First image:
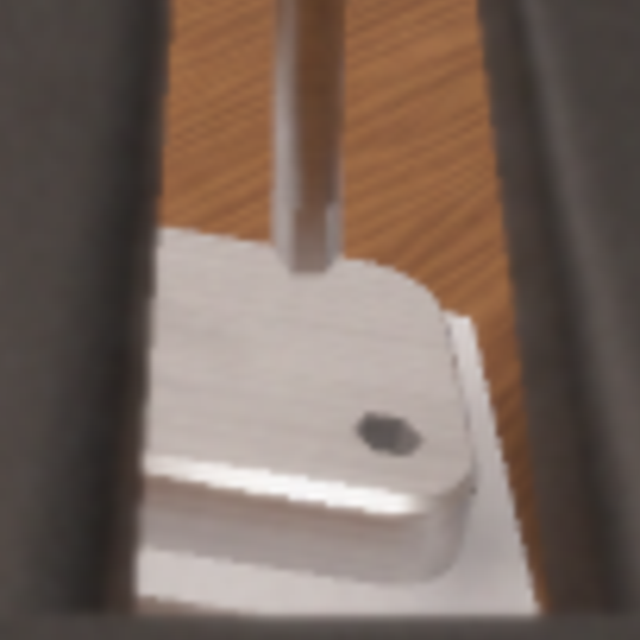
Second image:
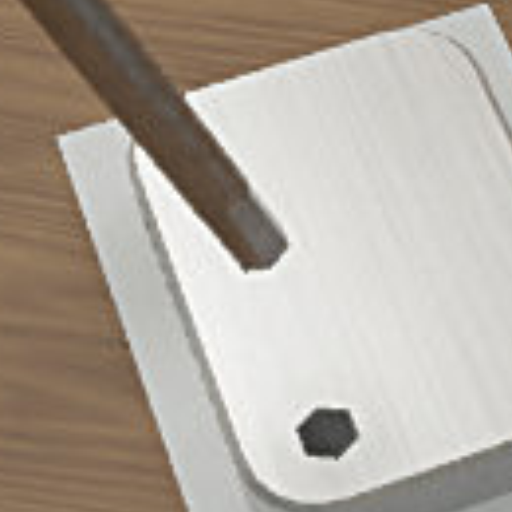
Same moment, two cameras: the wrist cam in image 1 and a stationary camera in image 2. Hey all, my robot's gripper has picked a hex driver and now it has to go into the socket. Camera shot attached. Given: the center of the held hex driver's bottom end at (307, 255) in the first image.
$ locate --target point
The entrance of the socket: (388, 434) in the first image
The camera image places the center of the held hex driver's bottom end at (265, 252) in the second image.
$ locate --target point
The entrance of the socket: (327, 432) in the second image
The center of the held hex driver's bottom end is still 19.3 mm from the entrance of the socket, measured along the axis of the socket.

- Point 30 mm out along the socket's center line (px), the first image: (450, 179)
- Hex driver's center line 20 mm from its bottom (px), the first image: (309, 112)
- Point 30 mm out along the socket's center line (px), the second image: (295, 283)
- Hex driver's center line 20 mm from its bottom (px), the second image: (173, 136)
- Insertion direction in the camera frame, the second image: [0.00, 0.53, 0.85]
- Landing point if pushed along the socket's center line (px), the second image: (288, 347)
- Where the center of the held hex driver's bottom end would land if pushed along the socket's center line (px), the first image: (269, 418)

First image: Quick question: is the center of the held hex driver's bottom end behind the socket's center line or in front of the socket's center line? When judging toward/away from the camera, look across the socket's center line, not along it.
In front

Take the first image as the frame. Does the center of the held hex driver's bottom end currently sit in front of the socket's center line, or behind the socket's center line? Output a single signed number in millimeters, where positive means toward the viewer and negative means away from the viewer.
3

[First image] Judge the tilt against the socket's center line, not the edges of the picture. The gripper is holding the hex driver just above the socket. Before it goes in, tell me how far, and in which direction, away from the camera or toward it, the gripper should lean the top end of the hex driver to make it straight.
20 degrees, away from the camera

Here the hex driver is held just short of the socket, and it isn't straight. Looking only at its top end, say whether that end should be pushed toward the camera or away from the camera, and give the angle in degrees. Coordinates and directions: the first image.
Away from the camera, 20°

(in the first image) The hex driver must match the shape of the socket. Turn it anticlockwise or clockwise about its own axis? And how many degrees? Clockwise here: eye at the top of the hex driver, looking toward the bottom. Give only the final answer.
0°

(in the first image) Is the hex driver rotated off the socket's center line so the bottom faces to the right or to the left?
Right

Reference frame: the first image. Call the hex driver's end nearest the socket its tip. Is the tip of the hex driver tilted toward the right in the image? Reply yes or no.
yes

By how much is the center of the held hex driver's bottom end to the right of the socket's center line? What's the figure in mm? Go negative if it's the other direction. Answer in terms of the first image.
-13

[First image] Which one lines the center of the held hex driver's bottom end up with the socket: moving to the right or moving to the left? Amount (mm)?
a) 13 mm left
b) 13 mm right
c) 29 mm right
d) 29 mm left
b
